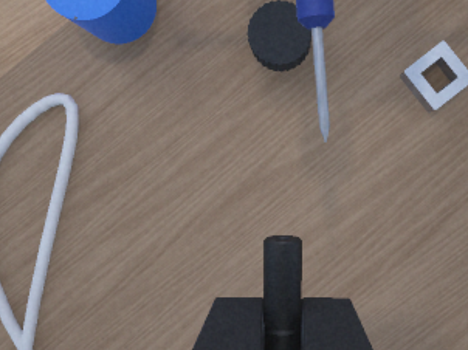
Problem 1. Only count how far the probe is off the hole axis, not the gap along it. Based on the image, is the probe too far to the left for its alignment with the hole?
No
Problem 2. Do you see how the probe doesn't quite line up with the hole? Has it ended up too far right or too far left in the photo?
It's ended up too far right.
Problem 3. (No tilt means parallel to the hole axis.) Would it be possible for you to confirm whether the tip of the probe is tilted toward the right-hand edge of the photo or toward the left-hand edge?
It is tilted toward the right-hand edge.
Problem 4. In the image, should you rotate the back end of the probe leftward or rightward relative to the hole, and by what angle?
Rightward, 5°
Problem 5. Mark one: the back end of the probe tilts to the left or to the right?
left
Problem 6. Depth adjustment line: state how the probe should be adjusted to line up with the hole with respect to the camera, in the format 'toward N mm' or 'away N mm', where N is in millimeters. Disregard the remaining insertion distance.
toward 4.6 mm
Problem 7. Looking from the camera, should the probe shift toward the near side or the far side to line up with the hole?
Near side
